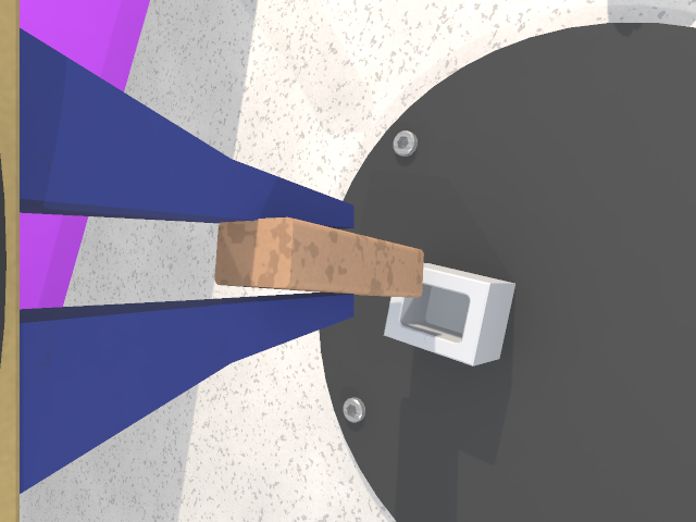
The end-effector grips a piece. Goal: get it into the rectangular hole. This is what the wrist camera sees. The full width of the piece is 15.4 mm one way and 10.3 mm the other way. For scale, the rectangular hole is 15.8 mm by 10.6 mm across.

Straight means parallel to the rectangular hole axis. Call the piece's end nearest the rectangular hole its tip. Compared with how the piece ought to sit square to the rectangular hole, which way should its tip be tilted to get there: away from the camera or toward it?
Toward it

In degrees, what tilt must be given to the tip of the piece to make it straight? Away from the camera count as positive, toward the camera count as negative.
-4°

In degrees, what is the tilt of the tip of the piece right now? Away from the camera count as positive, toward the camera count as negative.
+4°

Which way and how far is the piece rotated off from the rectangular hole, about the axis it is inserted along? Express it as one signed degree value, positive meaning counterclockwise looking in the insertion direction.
+11°

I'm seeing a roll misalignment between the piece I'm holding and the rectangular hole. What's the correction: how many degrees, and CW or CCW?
11° CW

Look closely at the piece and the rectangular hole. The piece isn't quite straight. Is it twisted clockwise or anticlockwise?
anticlockwise

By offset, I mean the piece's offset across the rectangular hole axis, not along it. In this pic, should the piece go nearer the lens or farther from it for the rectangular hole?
Nearer

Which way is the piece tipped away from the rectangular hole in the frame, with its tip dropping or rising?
dropping

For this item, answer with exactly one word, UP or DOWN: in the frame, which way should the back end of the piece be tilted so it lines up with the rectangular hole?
DOWN

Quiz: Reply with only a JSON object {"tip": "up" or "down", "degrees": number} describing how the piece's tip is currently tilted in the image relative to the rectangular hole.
{"tip": "down", "degrees": 3}

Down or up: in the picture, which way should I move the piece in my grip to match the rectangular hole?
down
